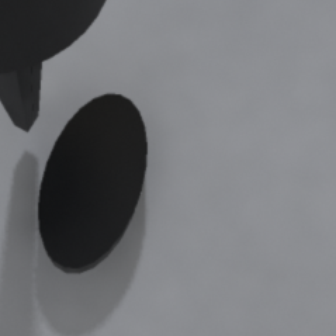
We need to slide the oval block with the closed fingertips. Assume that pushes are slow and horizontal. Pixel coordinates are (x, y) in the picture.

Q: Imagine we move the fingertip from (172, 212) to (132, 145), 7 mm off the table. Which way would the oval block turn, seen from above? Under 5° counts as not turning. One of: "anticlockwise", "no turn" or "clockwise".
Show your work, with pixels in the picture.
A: In the picture, it goes mostly up.
The center of mass is at (93, 181).
The push's line passes right of the center of mass.
Pushing up, right of the center of mass, turns it counterclockwise.
Answer: anticlockwise
